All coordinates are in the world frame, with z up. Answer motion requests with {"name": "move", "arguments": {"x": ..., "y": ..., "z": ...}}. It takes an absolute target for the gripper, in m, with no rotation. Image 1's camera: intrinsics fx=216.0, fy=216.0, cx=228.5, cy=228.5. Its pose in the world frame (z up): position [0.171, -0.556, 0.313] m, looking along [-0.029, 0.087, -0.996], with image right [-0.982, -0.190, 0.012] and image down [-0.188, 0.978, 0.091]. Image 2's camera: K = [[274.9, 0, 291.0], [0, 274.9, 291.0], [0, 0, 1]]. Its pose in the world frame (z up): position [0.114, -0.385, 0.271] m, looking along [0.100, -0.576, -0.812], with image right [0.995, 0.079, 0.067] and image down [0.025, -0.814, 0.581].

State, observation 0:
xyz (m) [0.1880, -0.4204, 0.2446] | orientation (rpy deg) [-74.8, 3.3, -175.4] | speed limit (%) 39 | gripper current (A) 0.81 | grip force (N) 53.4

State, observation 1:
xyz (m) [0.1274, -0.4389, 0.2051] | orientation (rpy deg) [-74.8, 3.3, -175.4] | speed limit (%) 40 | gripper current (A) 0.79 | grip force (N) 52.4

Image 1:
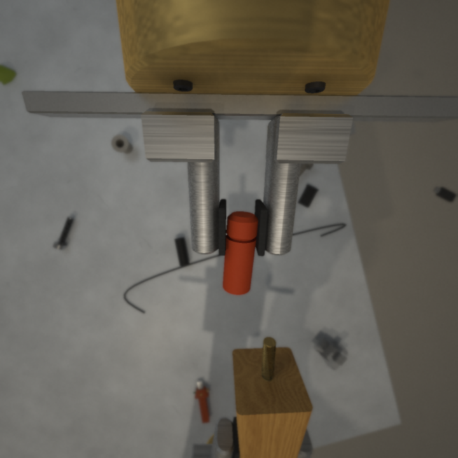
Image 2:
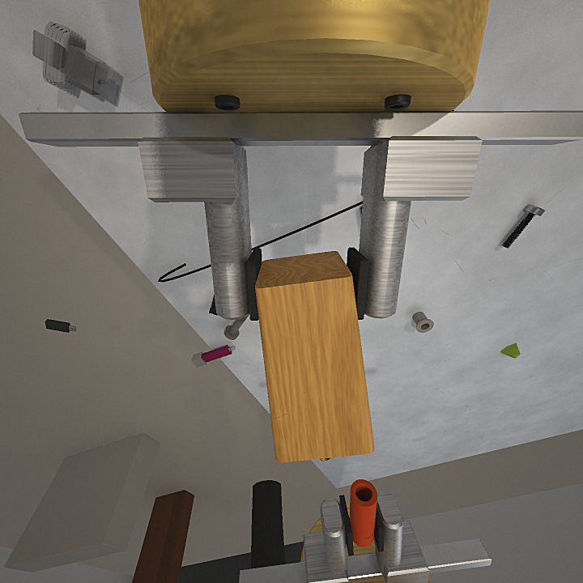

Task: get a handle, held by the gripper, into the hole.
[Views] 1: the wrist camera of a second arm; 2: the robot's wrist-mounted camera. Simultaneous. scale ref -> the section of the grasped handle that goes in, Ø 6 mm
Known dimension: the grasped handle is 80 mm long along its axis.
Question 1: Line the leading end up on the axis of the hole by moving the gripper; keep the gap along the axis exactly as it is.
{"name": "move", "arguments": {"x": 0.1445, "y": -0.4370, "z": 0.2041}}
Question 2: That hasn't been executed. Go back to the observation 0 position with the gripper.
{"name": "move", "arguments": {"x": 0.1880, "y": -0.4204, "z": 0.2446}}
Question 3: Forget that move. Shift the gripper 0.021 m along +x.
{"name": "move", "arguments": {"x": 0.1484, "y": -0.4389, "z": 0.2051}}
